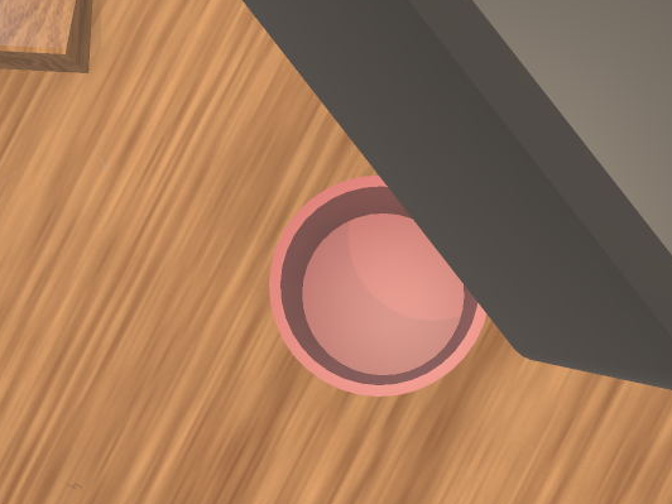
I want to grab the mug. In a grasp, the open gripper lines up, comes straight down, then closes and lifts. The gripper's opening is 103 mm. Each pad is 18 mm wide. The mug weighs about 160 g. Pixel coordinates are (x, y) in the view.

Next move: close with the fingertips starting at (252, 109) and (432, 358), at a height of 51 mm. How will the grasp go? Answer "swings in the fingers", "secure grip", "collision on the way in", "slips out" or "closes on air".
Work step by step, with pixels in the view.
Way in: a finger hits the mug at (422, 381).
Answer: collision on the way in
